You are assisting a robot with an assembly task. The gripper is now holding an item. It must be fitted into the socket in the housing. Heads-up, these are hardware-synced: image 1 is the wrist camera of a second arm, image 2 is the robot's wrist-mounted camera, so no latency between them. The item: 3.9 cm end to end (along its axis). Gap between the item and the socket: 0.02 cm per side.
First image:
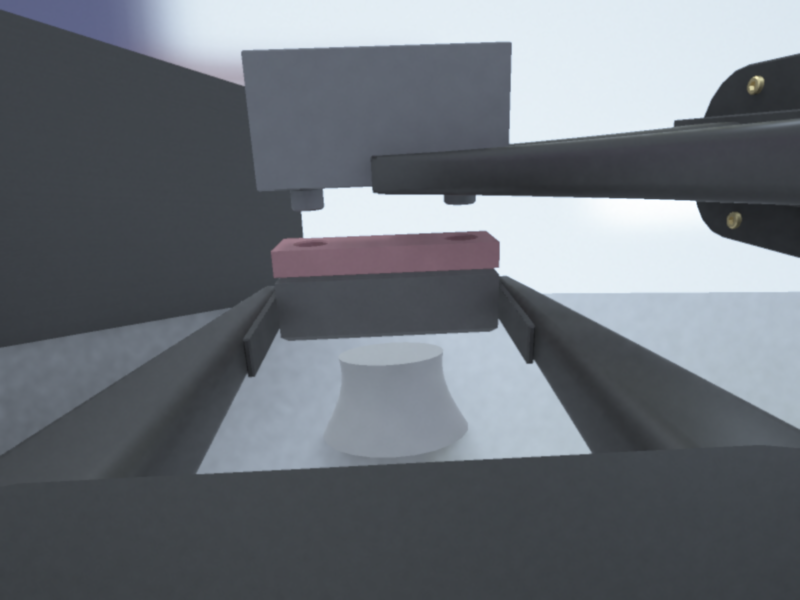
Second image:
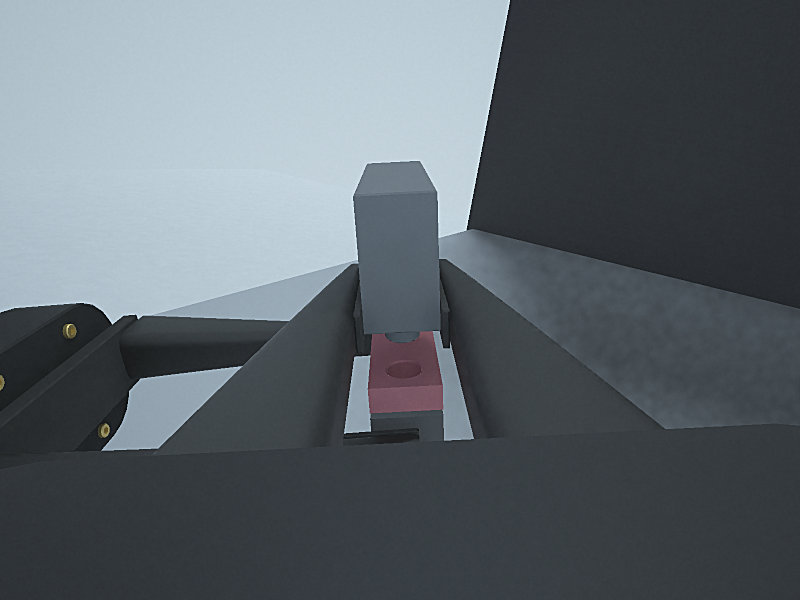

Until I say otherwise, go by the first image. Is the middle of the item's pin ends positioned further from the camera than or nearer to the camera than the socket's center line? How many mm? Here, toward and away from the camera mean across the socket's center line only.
0.0 mm

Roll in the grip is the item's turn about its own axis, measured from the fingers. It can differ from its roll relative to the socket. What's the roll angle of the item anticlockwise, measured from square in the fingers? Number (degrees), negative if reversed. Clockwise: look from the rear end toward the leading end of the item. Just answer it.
0.0

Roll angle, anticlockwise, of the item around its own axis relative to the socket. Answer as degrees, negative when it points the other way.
0.0
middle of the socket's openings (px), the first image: (385, 240)
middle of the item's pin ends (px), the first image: (384, 206)
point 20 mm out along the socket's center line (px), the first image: (382, 166)
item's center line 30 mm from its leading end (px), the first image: (379, 88)
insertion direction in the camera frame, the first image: [0.04, 0.95, 0.29]
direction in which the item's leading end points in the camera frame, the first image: [0.04, 0.95, 0.29]
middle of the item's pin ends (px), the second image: (401, 306)
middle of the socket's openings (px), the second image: (402, 335)
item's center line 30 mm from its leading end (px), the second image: (395, 205)
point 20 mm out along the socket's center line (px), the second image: (399, 272)
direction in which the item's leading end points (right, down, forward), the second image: [0.05, 0.93, 0.36]
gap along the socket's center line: 9.3 mm
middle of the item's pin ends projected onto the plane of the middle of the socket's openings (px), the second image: (402, 335)
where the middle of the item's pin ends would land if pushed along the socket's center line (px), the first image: (385, 240)

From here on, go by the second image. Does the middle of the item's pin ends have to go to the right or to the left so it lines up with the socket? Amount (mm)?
0.0 mm

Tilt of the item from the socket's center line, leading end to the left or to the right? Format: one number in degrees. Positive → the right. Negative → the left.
0.0
